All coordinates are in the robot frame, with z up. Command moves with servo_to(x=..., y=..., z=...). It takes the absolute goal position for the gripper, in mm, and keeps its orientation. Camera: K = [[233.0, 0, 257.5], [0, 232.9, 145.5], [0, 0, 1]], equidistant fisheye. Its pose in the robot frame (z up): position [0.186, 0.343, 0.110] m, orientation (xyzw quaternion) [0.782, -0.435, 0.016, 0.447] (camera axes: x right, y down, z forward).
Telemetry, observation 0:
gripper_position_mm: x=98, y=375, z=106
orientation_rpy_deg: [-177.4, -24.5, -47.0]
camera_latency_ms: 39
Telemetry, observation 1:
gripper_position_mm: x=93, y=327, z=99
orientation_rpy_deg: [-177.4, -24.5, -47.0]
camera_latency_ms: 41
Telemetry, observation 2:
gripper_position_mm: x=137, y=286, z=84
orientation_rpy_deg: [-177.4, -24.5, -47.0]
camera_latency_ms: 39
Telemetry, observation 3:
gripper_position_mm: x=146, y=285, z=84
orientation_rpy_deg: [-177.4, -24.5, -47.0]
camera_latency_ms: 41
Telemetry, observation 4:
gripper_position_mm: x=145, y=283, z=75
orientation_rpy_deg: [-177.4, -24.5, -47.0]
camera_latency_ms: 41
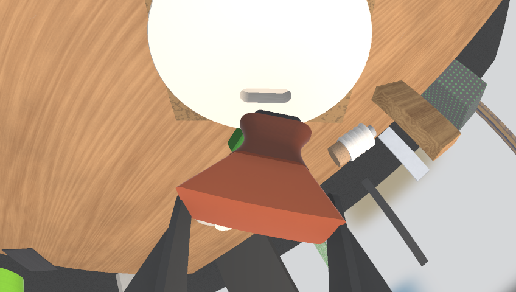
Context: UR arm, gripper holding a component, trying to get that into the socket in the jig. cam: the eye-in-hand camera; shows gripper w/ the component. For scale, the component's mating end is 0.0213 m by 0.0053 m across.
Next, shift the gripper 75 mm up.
servo_to(x=145, y=283, z=150)
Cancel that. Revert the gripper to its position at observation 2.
servo_to(x=137, y=286, z=84)
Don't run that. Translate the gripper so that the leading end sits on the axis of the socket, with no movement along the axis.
servo_to(x=144, y=289, z=73)
